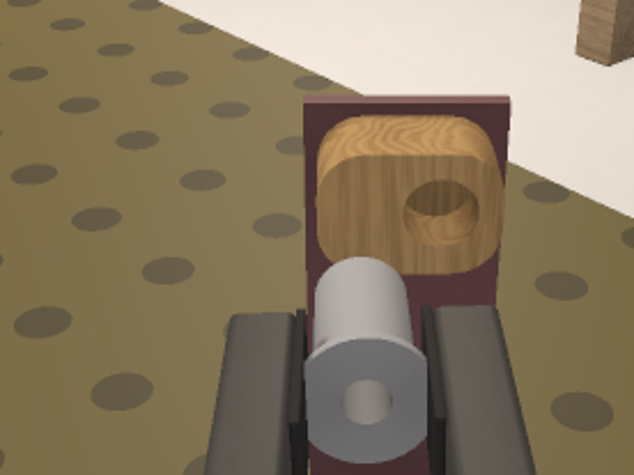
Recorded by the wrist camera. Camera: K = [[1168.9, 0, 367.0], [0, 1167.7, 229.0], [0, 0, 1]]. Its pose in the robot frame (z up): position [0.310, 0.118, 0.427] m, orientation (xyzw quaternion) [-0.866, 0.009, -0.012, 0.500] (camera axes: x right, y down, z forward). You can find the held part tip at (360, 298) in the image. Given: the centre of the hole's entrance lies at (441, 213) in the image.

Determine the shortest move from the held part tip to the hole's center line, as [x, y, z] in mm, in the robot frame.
[18.1, 0.0, -8.4]
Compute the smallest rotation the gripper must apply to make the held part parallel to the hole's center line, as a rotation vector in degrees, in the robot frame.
[6, 0, 0]
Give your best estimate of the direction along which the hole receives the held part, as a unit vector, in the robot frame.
[0.00, 1.00, 0.00]
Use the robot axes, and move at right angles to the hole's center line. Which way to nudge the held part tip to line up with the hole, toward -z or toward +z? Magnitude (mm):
-z, 8.4 mm
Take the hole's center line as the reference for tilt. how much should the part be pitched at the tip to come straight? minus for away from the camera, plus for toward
+6°
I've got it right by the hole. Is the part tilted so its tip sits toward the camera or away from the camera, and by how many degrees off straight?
Tip away from the camera, 6°
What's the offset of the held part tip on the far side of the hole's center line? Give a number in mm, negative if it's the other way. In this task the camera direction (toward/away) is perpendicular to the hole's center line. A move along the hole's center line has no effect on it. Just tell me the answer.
-10.4
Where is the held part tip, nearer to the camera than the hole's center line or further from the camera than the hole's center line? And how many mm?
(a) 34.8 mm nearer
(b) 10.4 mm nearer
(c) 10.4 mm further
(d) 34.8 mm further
b
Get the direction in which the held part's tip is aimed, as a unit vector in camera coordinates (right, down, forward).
[-0.03, -0.40, 0.92]
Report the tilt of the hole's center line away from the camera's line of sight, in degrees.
30 degrees
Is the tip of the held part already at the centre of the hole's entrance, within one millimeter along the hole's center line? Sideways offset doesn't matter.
no
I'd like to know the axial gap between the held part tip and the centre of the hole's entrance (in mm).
45.1 mm
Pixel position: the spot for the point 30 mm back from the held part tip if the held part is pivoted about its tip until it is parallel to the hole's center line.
(365, 407)
